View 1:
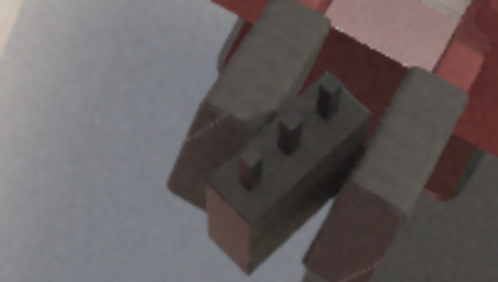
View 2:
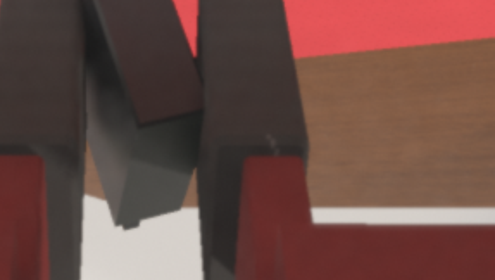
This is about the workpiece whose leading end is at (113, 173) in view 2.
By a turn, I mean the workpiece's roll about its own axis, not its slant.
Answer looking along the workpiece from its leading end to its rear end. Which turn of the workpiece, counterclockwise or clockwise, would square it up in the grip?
counterclockwise
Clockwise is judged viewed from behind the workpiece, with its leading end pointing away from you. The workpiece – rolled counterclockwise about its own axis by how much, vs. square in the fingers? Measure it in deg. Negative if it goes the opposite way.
17.2
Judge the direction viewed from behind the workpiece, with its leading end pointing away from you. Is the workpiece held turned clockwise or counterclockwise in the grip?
counterclockwise
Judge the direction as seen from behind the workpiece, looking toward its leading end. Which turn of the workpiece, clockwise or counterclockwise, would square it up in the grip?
clockwise
